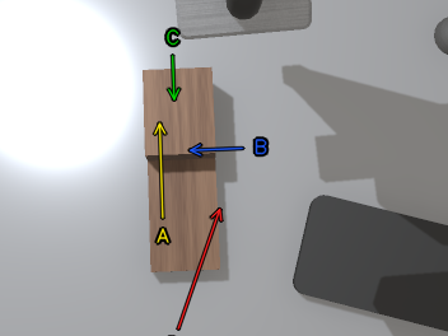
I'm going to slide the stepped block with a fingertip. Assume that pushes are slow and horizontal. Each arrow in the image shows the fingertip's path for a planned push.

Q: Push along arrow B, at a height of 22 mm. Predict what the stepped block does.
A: It slides along with almost no turn.
